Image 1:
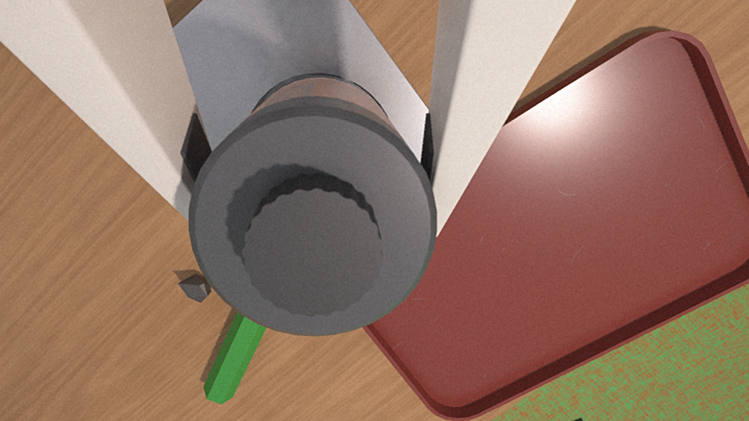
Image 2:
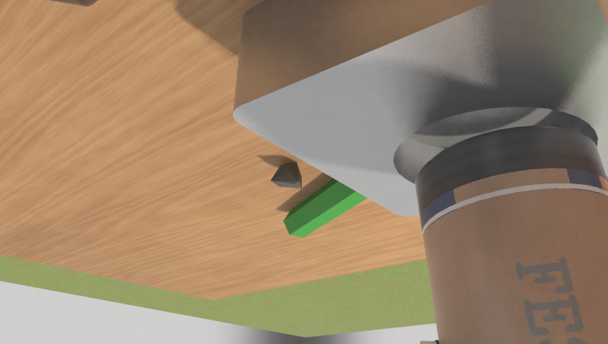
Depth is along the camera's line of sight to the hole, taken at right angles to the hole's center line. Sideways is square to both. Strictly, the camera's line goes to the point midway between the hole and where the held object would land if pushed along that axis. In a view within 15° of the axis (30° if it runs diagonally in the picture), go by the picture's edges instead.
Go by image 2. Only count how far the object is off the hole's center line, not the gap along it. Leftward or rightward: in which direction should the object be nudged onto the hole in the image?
Leftward

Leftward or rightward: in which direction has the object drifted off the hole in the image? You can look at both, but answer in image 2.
Rightward

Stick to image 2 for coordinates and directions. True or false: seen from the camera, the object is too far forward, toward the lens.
True

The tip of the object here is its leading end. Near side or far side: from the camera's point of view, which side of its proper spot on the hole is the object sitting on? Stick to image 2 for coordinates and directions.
Near side

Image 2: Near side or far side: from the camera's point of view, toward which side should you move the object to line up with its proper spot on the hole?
Far side

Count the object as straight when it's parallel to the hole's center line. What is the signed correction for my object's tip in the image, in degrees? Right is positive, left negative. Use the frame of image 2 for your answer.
5°

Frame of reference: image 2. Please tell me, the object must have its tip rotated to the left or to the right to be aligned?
To the right.

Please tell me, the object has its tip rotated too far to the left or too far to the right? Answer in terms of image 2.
Too far to the left.
